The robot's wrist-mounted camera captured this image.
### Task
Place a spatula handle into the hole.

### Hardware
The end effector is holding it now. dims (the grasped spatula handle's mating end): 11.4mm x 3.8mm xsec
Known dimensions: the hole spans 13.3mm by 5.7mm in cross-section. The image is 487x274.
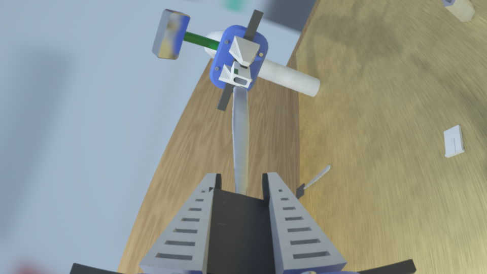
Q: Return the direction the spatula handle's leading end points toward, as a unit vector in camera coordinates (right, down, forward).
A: [-0.01, -0.58, 0.81]

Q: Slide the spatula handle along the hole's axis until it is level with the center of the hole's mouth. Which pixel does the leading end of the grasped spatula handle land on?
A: (240, 79)

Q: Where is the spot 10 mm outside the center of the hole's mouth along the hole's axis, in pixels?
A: (240, 85)

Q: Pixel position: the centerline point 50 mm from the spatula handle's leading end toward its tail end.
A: (240, 120)

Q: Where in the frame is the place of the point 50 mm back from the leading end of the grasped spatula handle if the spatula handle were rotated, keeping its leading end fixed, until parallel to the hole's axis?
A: (240, 120)

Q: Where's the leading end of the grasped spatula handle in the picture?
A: (240, 87)

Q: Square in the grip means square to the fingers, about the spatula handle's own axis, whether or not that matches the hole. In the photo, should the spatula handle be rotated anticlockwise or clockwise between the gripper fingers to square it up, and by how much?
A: It should be rotated 21° anticlockwise between the fingers.

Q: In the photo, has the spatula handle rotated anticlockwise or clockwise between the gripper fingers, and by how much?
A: It has rotated 21° clockwise between the fingers.

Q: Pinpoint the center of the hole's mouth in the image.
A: (240, 81)

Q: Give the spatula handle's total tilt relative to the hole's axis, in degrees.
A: 0 degrees
